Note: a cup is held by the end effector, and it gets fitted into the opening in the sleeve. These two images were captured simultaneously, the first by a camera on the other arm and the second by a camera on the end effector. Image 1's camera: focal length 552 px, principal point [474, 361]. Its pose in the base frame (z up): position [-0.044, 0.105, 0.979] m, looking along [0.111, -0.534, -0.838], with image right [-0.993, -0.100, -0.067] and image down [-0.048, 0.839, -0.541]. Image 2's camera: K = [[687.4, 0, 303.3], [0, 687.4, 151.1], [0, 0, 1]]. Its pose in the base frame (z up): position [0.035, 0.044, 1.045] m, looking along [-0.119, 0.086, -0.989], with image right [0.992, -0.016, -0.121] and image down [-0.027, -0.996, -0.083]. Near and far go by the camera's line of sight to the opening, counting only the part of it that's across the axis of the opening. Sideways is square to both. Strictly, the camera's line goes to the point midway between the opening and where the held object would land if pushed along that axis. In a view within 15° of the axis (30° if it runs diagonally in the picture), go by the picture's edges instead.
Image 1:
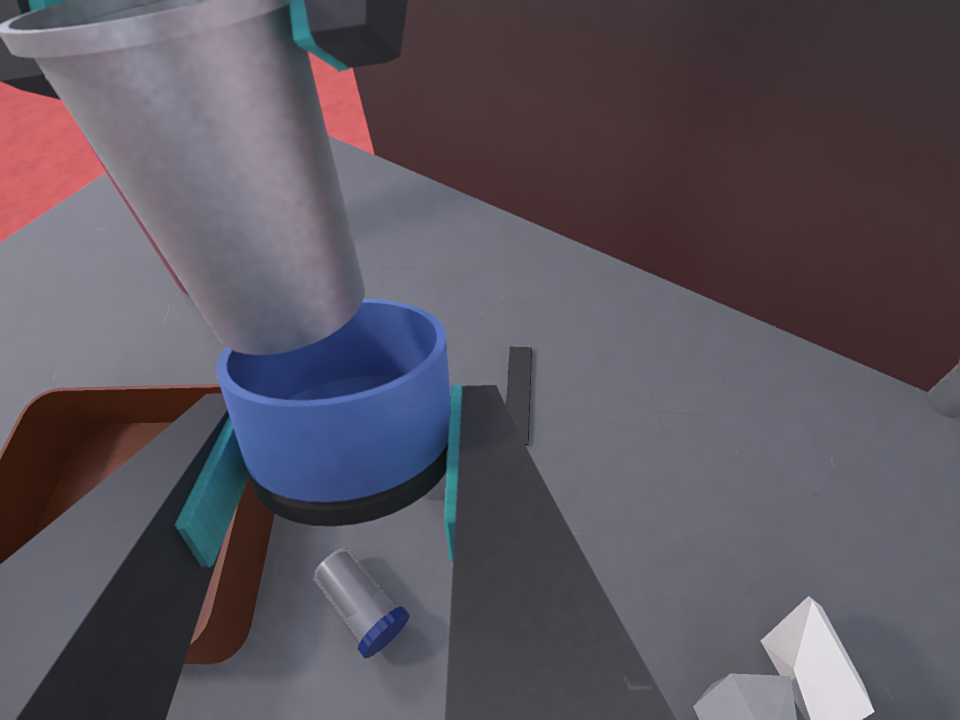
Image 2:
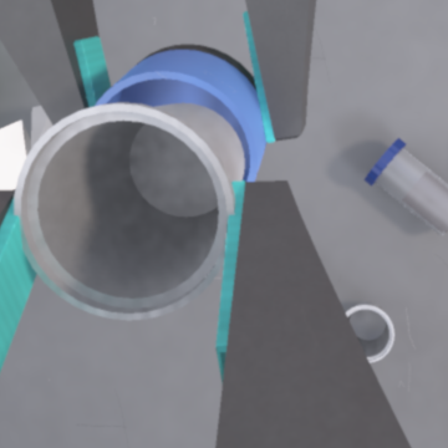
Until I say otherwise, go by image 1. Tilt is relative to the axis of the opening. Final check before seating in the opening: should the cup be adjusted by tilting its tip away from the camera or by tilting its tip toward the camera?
It should be adjusted by tilting its tip 10.8° toward the camera.
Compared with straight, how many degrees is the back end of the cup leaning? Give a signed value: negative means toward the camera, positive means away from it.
-10.8°
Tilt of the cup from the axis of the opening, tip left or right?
right
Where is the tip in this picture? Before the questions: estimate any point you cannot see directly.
[290, 304]
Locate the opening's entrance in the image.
[335, 343]
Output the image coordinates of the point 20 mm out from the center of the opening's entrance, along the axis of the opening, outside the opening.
[312, 225]
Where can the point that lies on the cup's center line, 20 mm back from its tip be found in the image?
[239, 185]
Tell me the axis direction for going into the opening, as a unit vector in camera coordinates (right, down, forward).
[0.04, 0.87, 0.49]
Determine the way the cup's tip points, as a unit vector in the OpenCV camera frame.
[0.12, 0.73, 0.67]
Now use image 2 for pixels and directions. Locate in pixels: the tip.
[185, 162]
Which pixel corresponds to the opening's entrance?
[170, 156]
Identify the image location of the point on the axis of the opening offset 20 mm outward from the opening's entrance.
[143, 198]
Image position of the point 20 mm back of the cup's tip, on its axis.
[161, 182]
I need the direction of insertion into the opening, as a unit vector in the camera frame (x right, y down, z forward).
[0.07, -0.38, 0.92]
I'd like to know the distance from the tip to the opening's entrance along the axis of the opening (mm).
7.9 mm
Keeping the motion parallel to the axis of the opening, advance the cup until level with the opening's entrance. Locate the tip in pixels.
[193, 147]
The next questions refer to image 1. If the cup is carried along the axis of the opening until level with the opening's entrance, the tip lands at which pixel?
[300, 348]
